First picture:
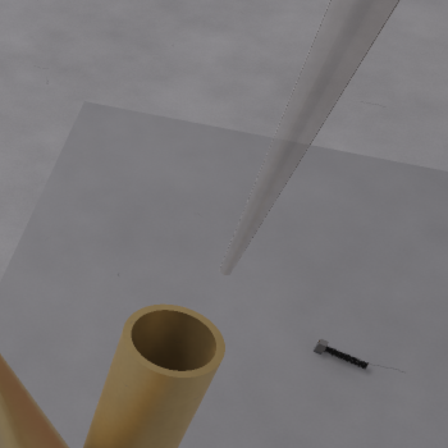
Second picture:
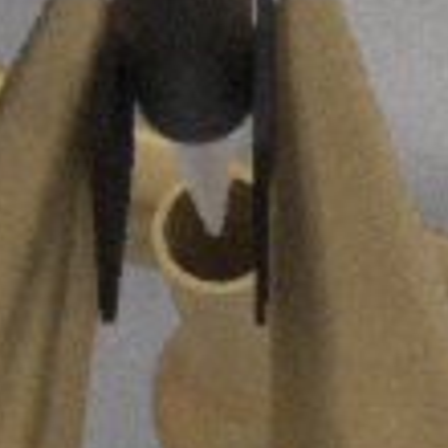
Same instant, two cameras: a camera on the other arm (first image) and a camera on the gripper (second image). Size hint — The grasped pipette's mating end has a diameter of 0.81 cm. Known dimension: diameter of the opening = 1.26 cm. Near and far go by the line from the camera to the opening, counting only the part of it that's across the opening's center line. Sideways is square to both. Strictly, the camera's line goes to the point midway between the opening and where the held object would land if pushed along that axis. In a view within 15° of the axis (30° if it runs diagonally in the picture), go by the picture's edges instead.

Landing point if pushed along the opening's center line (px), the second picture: (226, 270)
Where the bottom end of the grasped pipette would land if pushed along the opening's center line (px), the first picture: (199, 329)

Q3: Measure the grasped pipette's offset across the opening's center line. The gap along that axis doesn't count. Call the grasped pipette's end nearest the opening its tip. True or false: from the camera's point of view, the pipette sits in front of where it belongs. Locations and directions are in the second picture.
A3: True
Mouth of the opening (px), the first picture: (173, 339)

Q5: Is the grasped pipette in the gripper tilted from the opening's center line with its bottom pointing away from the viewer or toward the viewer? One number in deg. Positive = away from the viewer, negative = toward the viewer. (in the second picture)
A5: 9

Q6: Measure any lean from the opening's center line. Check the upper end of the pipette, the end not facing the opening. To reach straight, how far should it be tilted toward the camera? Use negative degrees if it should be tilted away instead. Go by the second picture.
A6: -9°
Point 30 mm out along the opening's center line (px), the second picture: (190, 115)
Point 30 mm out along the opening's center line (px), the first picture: (239, 180)
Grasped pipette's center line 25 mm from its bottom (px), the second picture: (206, 165)
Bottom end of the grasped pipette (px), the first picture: (224, 271)
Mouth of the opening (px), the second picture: (220, 228)
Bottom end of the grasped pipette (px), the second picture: (214, 228)
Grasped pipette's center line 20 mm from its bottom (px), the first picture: (289, 145)

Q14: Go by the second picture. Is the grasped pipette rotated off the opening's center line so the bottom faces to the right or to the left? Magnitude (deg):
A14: Left, 2°

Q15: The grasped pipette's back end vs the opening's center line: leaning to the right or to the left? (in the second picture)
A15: Right

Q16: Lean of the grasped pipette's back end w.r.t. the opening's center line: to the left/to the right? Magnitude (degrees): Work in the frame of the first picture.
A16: Right, 3°

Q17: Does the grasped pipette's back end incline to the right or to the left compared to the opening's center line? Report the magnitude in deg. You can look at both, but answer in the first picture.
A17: Right, 3°
